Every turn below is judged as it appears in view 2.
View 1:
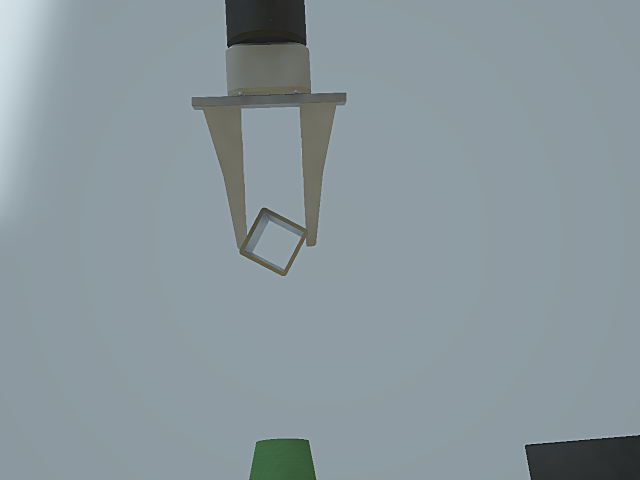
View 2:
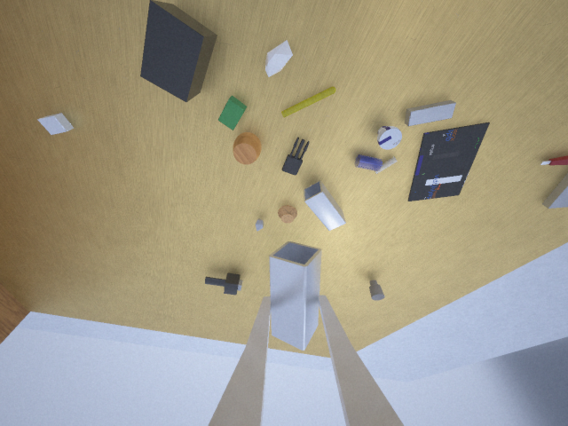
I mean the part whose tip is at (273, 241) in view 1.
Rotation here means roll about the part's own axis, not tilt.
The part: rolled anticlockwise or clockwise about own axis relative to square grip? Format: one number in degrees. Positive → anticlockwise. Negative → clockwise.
-30

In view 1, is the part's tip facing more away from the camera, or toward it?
Toward
